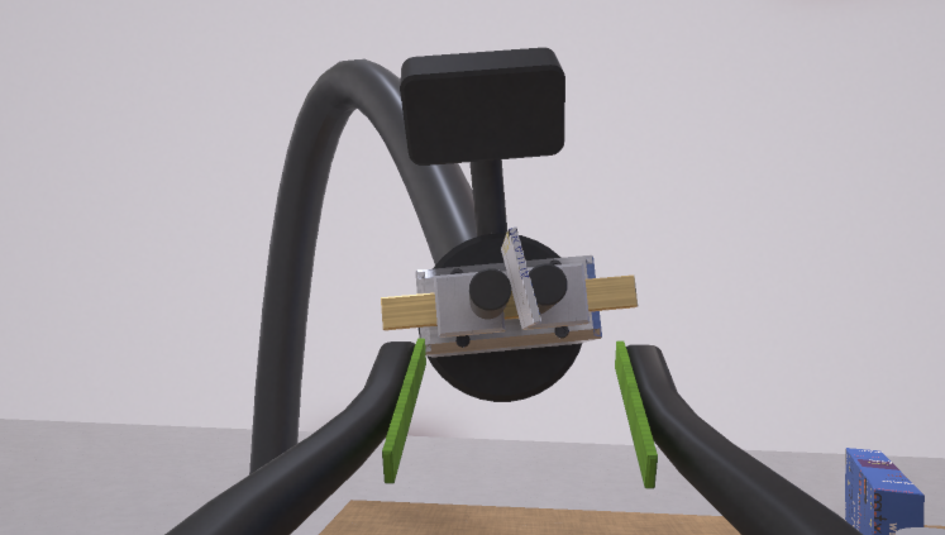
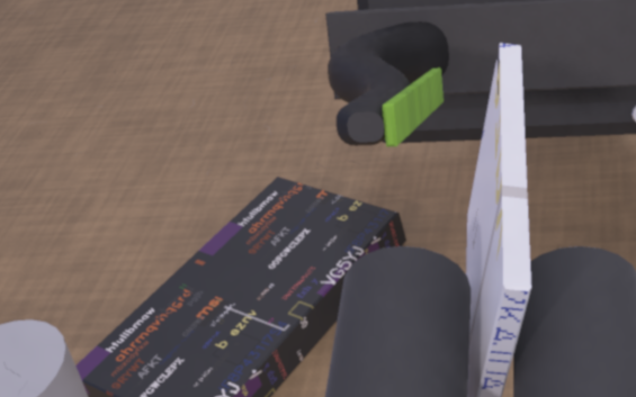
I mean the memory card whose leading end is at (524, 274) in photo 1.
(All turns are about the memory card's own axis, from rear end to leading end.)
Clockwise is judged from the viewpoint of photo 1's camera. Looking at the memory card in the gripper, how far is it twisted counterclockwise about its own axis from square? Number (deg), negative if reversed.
9
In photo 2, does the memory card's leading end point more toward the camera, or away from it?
away
